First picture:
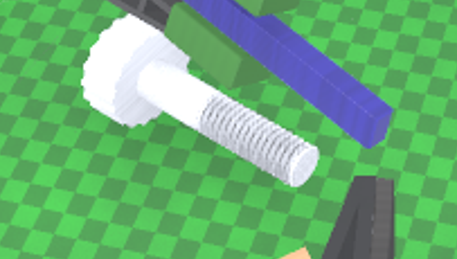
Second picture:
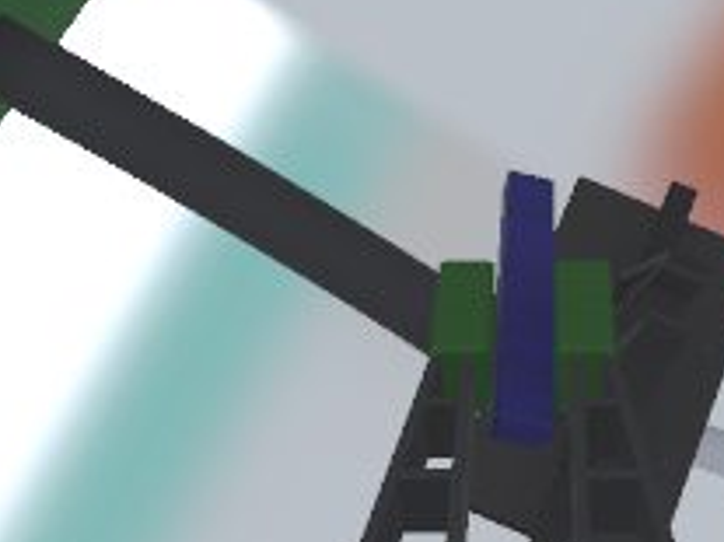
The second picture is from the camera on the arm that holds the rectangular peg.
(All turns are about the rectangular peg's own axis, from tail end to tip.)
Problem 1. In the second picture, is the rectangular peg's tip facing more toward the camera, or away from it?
away
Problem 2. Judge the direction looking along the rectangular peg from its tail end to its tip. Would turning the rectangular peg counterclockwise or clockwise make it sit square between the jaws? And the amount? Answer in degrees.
15° counterclockwise
